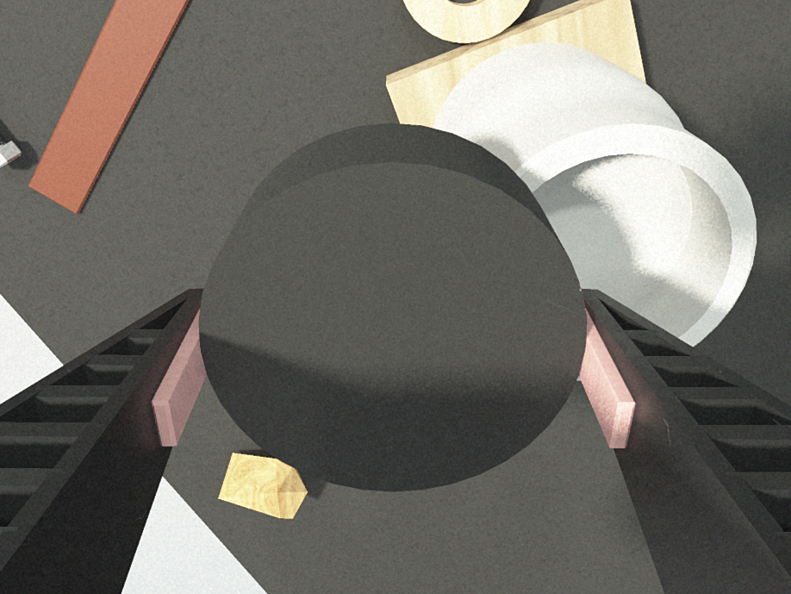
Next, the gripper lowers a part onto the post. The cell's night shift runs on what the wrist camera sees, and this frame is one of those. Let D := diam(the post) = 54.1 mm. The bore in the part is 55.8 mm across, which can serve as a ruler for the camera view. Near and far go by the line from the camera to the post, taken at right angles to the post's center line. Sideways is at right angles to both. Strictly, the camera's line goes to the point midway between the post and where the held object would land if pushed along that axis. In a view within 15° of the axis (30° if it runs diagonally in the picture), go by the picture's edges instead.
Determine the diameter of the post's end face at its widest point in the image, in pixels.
288 px
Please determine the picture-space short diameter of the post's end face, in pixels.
237 px
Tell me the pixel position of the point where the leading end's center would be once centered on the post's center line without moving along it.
[619, 280]
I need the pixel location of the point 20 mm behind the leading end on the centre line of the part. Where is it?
[391, 344]
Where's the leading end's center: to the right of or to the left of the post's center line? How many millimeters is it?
Left, 39.1 mm
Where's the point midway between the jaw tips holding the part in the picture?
[391, 308]
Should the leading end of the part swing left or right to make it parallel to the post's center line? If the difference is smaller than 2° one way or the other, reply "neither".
neither
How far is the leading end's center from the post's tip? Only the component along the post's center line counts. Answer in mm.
5.2 mm
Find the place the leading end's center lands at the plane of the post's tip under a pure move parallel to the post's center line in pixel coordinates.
[391, 271]
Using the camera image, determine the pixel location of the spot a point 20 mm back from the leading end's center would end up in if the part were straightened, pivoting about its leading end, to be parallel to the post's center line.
[391, 344]
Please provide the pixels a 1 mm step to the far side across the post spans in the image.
4.6
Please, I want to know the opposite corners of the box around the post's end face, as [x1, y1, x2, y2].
[473, 132, 753, 379]
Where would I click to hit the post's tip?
[610, 267]
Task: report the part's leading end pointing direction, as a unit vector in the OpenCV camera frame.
[0.01, -0.46, 0.89]
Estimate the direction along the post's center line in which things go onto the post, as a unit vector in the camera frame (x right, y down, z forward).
[0.01, -0.46, 0.89]
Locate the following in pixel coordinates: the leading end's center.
[391, 284]
